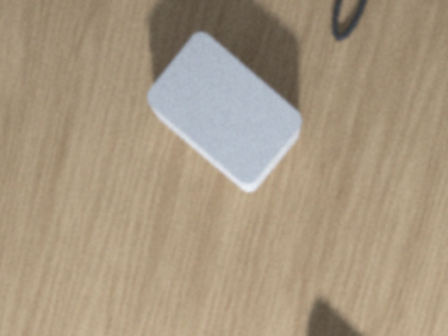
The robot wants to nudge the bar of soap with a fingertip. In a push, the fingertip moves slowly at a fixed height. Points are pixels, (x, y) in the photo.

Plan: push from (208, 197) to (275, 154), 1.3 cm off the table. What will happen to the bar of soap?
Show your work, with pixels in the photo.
In the photo, it goes mostly right.
The center of mass is at (226, 115).
The push's line passes below the center of mass.
Pushing right, below the center of mass, turns it counterclockwise.
Answer: It slides, and turns counterclockwise by about 35° (seen from above).
